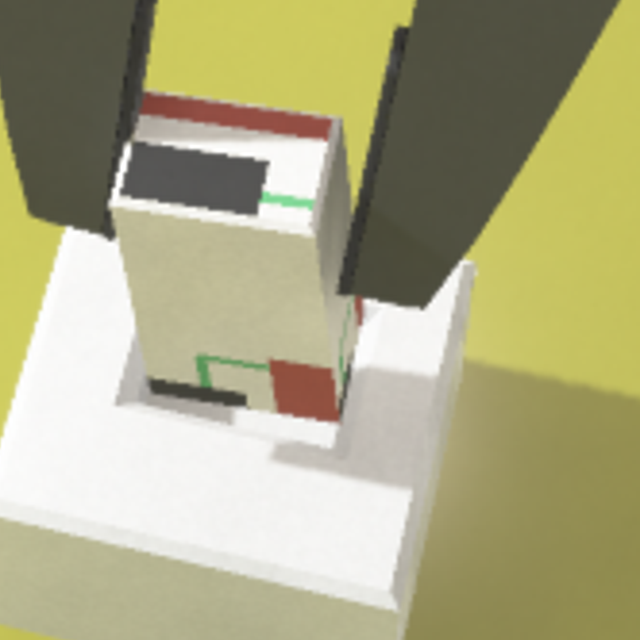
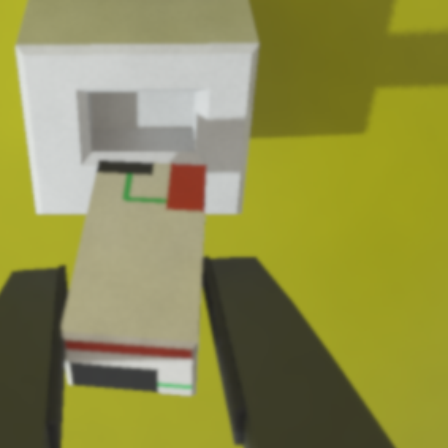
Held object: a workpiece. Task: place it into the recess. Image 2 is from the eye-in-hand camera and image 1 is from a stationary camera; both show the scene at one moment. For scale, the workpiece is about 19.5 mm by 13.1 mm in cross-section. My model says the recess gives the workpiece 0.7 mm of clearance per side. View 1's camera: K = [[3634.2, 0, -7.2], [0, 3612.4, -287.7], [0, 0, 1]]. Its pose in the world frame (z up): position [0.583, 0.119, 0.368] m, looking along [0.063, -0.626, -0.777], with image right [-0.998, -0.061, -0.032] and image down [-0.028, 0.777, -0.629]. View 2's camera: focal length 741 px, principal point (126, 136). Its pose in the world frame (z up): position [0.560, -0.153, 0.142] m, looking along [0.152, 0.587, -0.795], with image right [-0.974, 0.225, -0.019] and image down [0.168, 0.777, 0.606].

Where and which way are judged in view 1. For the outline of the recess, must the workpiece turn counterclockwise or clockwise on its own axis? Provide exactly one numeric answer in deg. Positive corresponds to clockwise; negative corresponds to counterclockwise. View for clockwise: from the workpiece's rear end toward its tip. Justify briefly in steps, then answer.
Across its tip, its midline runs from (172, 341) to (346, 369)
Matched to the recess, that would run from (172, 340) to (345, 370)
So it's rolled about 1° counterclockwise
Answer: 1
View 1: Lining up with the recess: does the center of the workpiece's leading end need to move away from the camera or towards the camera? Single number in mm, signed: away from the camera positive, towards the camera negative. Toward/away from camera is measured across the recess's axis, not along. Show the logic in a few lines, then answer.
View 1: tip at (258, 355), recess at (249, 356)
View 2: tip at (153, 186), recess at (142, 128)
Let g be the gap along the axis, d the offset away from view 1's camera, and s the offset to the right in view 1
s ≈ 1.0 mm
In view 1 it looks 0.2 mm out along the axis: 0.48 g + 0.88 d = 0.2
In view 2 it looks 10.7 mm out along the axis: 0.6 g - 0.79 d - 0.15 s = 10.7
Solving: g = 10.7 mm, d = -5.6 mm
Answer: 5.6
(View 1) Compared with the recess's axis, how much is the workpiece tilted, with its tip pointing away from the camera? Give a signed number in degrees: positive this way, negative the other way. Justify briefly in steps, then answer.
If it were straight, the workpiece would be seen about 29° from end-on
It's seen about 29° from end-on
Its rear end leans 29 - 29 = 0°
Answer: 0
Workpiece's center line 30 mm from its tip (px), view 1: (233, 205)
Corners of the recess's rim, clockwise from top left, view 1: (168, 276), (361, 319), (332, 439), (135, 394)
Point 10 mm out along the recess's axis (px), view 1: (251, 309)
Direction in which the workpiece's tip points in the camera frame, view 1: [0.14, 0.62, 0.77]
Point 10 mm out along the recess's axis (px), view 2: (142, 161)
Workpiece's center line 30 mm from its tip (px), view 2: (136, 318)
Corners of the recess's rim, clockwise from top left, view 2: (86, 97), (198, 97), (195, 158), (90, 158)
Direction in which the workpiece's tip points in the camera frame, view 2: [0.12, -0.63, 0.77]
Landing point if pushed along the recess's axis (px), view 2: (152, 150)
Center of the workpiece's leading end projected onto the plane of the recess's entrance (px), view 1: (256, 405)
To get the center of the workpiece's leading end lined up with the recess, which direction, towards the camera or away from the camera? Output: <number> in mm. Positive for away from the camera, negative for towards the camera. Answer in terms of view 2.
-5.4
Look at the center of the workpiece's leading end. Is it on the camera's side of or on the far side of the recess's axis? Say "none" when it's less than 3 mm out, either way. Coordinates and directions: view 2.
Far side
